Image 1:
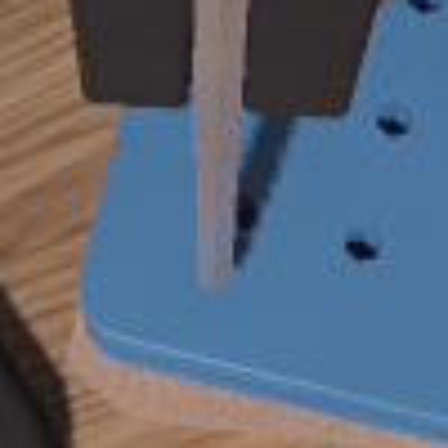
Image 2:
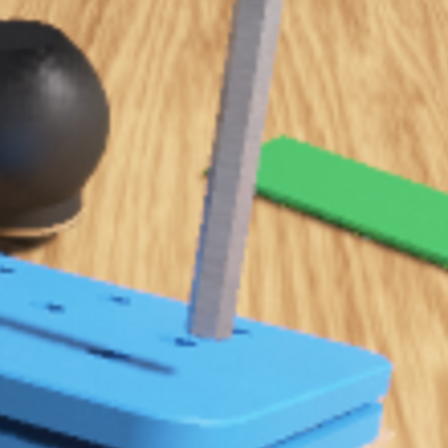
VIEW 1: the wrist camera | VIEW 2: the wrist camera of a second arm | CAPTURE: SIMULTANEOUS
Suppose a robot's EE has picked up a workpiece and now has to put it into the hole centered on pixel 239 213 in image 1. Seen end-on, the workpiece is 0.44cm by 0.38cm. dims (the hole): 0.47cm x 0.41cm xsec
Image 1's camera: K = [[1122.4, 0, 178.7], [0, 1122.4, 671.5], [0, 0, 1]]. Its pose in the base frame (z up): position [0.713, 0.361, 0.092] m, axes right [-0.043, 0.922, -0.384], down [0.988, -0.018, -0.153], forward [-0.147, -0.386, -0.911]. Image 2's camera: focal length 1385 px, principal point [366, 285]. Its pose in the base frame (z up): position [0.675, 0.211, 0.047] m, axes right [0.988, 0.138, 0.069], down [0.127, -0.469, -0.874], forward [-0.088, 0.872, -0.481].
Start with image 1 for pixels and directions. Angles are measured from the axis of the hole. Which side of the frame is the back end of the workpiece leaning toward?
Left
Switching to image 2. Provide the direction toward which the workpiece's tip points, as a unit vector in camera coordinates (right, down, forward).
[-0.16, 0.98, 0.13]
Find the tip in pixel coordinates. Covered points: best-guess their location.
[207, 336]
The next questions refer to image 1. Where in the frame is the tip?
[214, 275]
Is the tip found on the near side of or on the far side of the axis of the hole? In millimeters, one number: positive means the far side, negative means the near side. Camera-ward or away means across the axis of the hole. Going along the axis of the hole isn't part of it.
-9.5
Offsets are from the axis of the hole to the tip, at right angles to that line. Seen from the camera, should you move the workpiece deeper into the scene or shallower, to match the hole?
Deeper
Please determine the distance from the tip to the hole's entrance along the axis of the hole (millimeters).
4.2 mm
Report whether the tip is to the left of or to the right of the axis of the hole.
left
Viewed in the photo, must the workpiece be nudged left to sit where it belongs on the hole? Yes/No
No
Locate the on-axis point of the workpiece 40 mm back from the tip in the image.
[220, 43]
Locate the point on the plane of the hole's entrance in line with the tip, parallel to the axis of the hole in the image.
[213, 290]
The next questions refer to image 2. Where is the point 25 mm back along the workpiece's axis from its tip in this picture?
[249, 63]
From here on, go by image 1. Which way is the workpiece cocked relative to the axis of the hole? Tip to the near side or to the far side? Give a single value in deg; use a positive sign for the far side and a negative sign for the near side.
-2
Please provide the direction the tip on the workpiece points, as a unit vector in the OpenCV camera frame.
[0.02, 0.10, 0.99]
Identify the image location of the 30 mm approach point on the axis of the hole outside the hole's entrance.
[258, 59]
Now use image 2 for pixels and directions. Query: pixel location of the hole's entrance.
[109, 354]
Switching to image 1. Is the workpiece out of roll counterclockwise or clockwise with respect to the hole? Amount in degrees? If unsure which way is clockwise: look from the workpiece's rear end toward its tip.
Can't tell exactly from this view: probably between 2 deg counterclockwise and 30 deg counterclockwise. I'd look again from closer, or from another side.
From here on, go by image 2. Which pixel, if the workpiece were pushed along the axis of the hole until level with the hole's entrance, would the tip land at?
[199, 381]
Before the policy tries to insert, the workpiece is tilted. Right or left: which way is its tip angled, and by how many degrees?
Right, 3 degrees
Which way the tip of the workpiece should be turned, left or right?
It should be turned to the left.
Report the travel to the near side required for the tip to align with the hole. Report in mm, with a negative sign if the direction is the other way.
-4.7
